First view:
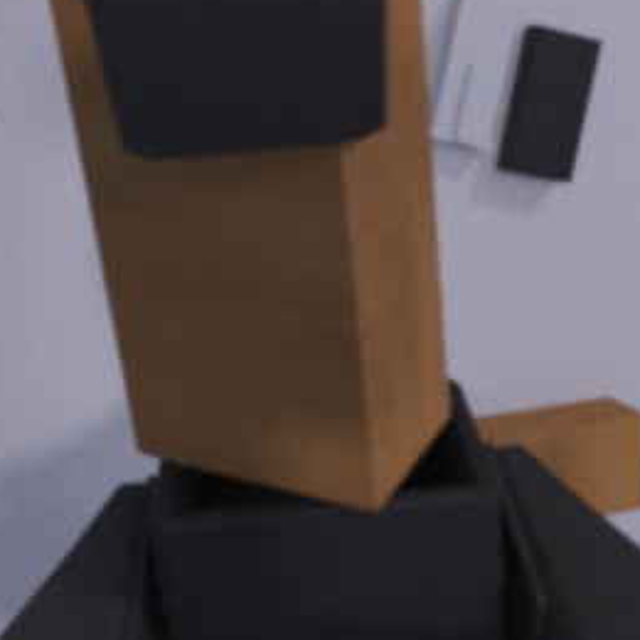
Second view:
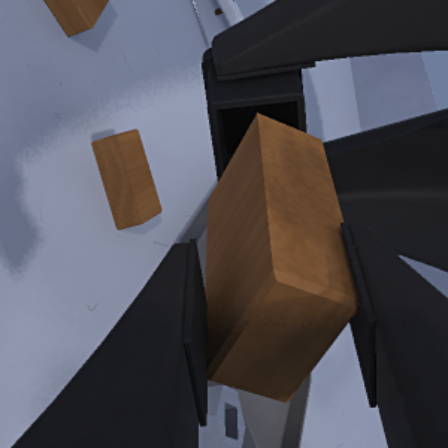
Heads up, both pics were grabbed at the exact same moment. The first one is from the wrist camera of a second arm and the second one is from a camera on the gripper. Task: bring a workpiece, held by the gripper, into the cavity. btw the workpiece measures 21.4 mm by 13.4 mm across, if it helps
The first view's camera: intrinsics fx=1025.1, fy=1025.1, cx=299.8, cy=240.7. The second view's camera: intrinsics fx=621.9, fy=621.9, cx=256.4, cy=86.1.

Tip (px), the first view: [294, 443]
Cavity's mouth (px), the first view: [318, 443]
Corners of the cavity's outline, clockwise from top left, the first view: [183, 410], [444, 384], [478, 484], [168, 514]
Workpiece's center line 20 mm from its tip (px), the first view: [264, 210]
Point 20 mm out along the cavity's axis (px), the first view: [295, 211]
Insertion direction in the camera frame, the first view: [0.09, 0.93, 0.36]
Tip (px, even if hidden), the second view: [263, 167]
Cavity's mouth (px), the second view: [261, 158]
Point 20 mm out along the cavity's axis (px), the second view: [269, 224]
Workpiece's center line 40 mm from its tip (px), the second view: [280, 335]
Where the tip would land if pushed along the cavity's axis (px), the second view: [263, 166]
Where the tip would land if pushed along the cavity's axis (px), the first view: [295, 446]

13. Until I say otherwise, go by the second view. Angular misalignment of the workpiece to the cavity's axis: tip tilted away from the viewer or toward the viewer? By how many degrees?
Toward, 1°

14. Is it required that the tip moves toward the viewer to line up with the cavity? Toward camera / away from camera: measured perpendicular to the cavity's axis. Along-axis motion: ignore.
Yes

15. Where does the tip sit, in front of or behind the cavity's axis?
Behind

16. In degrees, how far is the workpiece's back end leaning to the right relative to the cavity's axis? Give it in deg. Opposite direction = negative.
0

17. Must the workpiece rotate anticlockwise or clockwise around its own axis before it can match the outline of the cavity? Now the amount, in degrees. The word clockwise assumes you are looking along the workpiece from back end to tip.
Anticlockwise, 32°

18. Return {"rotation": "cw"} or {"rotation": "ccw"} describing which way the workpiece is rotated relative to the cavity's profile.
{"rotation": "cw"}

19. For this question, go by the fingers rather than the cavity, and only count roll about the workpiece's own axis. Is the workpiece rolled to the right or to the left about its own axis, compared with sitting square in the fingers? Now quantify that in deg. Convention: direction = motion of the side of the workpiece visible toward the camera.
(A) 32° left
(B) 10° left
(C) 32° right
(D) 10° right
C

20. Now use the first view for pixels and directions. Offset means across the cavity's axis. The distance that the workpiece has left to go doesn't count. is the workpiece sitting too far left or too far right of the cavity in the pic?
too far left
